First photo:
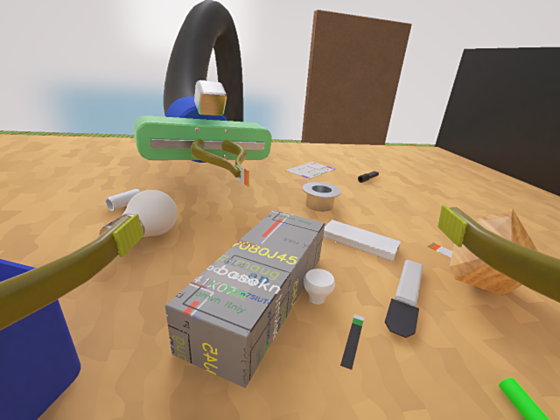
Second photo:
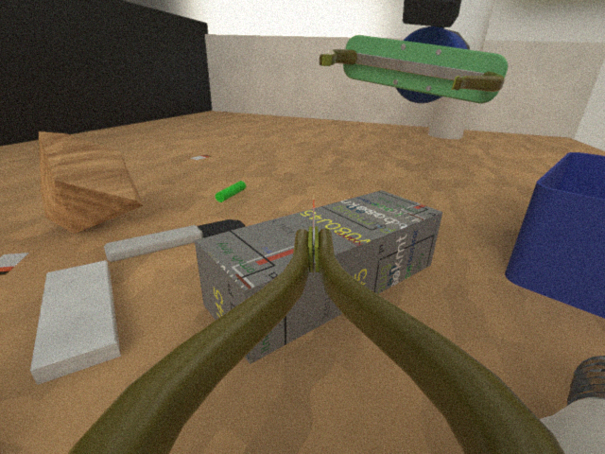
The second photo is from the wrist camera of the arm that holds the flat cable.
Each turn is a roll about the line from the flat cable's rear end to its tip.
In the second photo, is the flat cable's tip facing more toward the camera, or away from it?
Away
